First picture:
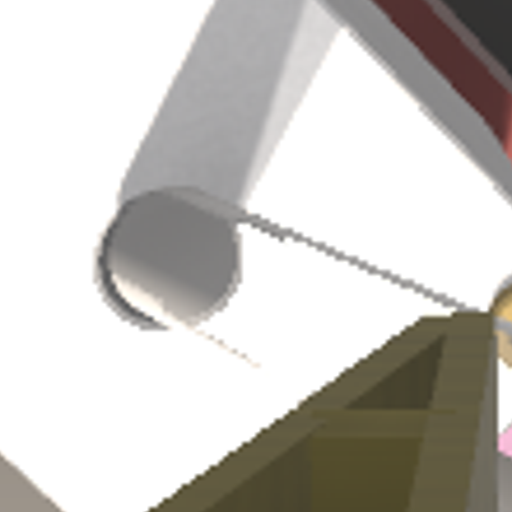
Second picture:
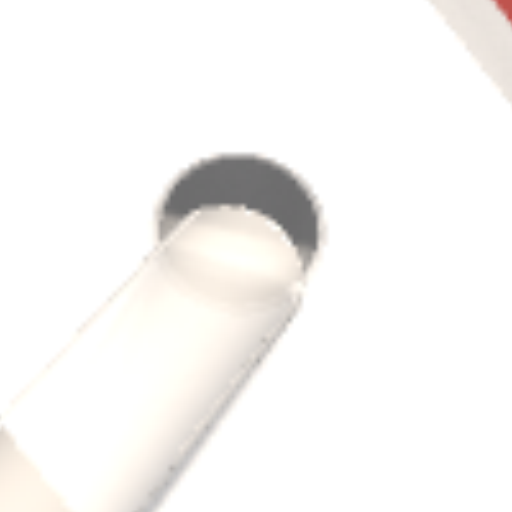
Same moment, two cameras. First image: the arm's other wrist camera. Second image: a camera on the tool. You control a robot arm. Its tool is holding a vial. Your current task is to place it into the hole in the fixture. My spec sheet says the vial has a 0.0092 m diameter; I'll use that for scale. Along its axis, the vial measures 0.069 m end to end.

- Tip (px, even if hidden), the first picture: [166, 247]
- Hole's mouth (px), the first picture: [168, 260]
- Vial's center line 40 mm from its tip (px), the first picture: [426, 378]
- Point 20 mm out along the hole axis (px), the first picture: [178, 370]
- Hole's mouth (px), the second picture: [238, 234]
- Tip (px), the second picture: [239, 266]
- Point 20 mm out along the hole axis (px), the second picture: [234, 359]
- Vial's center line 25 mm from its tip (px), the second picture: [77, 456]
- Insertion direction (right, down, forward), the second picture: [0.23, -0.28, 0.93]
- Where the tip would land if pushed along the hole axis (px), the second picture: [239, 257]
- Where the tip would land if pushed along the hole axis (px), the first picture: [166, 240]
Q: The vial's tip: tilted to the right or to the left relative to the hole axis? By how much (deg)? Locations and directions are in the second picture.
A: Right, 20°
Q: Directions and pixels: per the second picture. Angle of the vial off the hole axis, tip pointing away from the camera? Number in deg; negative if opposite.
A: -6
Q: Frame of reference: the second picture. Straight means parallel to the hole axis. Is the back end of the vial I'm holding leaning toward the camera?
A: No.
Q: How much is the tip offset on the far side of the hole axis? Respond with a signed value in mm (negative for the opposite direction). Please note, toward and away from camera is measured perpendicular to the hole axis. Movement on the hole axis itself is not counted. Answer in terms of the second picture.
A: 1.6
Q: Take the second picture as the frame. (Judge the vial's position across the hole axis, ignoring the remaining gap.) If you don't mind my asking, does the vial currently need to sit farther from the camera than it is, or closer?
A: closer
